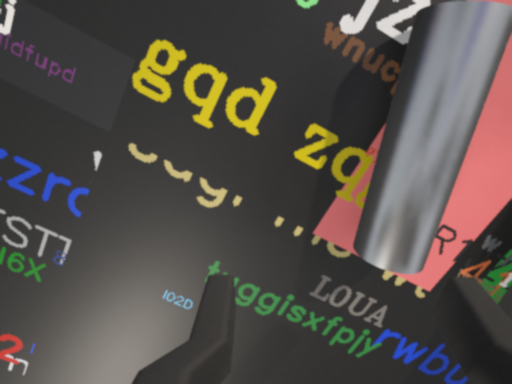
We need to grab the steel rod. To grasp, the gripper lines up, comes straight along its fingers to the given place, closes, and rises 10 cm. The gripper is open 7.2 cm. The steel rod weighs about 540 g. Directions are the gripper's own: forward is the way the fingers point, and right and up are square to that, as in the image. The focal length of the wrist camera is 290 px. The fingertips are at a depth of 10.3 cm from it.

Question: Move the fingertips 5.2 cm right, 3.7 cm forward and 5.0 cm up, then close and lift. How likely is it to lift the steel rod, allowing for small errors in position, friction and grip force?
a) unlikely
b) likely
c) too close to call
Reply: a
